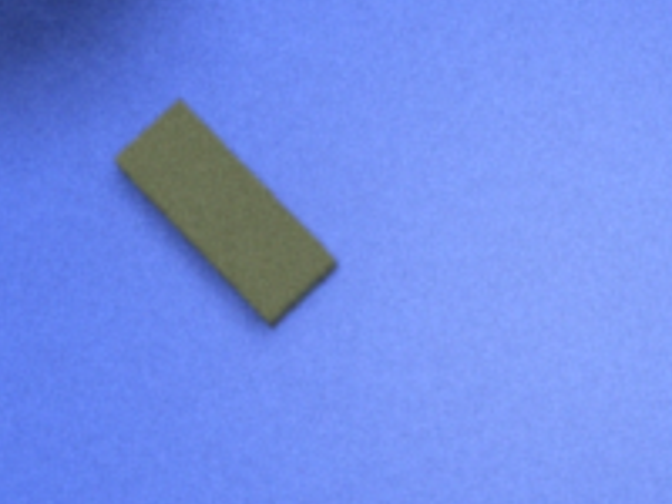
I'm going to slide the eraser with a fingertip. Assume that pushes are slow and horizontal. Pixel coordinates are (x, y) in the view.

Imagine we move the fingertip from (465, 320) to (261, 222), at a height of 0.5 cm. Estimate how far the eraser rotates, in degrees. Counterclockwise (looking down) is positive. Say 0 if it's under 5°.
0
